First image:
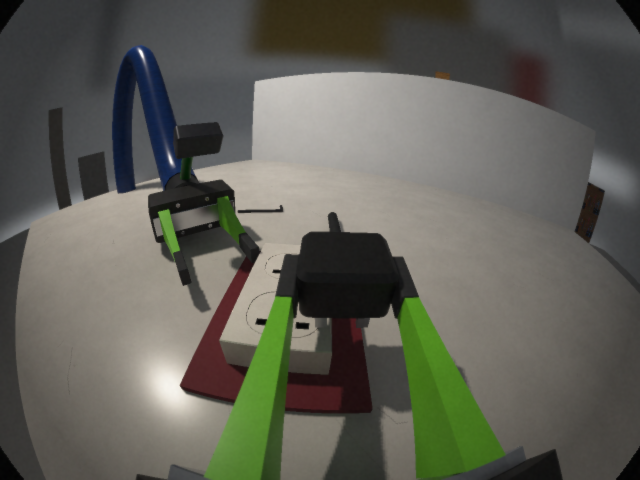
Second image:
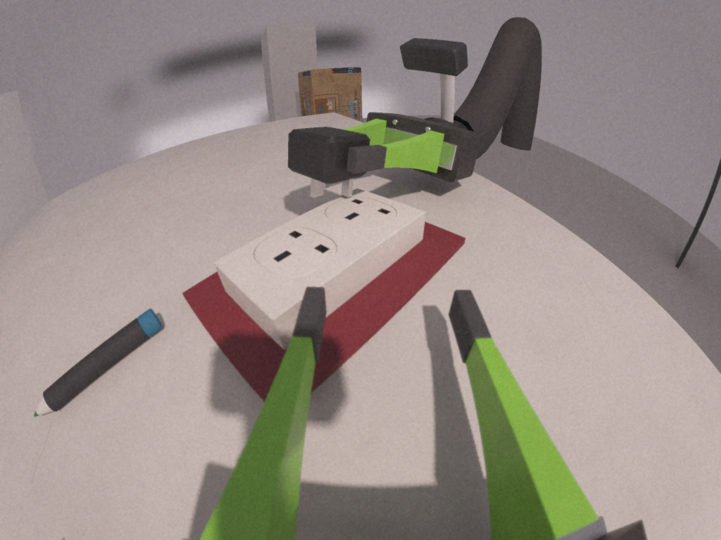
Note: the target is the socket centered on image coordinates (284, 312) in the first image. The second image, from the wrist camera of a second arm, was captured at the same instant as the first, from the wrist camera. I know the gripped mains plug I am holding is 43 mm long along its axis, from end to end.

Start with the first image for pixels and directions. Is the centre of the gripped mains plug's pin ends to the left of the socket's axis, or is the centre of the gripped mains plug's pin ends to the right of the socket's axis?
right
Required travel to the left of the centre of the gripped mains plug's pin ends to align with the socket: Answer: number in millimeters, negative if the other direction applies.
31.8
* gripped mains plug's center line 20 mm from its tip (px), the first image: x=343, y=287
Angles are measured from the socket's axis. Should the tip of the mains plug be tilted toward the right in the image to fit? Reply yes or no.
no
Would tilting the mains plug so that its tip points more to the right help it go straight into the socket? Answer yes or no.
no
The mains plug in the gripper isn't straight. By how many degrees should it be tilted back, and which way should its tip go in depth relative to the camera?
8°, tip toward the camera
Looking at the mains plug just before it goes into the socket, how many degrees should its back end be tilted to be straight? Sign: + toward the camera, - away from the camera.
-8°
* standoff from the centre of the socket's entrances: 3.3 mm
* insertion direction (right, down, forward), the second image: [0.02, 0.77, 0.64]
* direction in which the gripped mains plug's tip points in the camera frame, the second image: [-0.10, 0.81, 0.58]
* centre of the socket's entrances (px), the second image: x=360, y=211
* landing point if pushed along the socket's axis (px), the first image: x=339, y=316
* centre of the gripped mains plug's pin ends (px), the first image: x=340, y=312
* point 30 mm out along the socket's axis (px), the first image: x=283, y=268
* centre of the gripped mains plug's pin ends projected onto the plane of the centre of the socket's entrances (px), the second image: x=325, y=198
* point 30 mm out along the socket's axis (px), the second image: x=359, y=165
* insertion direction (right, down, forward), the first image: [-0.07, 0.90, 0.43]
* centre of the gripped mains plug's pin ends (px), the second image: x=325, y=193
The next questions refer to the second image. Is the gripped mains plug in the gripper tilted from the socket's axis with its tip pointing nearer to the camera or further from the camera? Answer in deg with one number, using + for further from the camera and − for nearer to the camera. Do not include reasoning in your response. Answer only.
-3
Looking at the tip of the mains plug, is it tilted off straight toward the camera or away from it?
Toward
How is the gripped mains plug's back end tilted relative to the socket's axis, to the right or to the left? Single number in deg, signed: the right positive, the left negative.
8
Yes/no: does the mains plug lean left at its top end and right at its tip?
no
